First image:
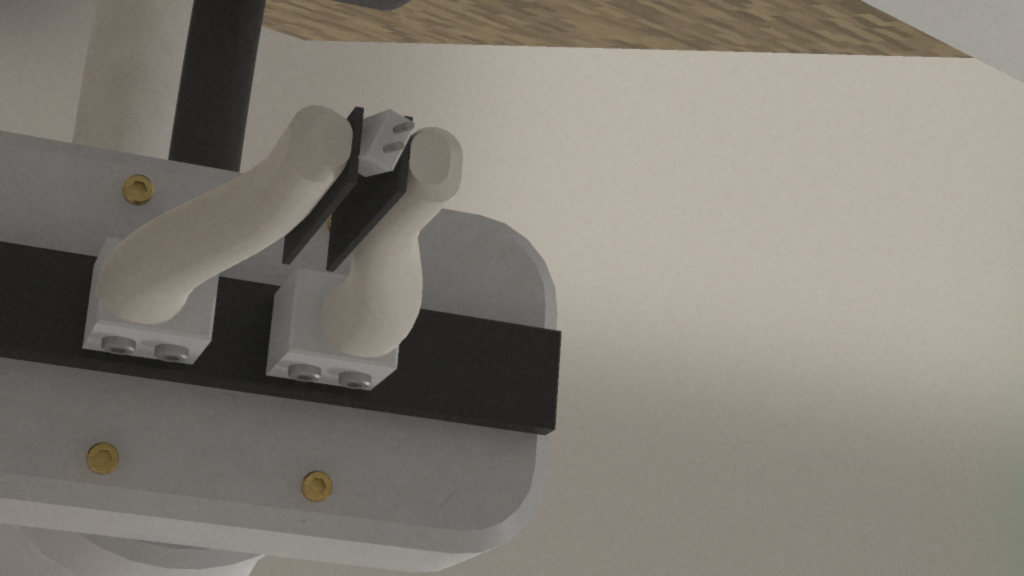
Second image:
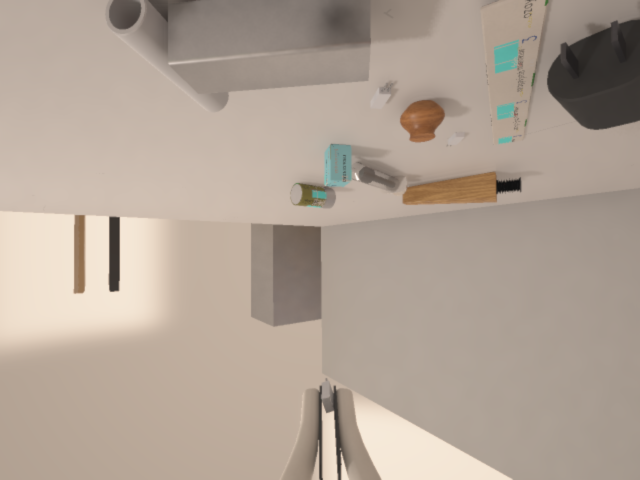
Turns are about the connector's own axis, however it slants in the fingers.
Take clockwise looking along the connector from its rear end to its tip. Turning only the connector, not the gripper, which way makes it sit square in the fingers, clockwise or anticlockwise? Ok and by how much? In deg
Clockwise, 18.4°
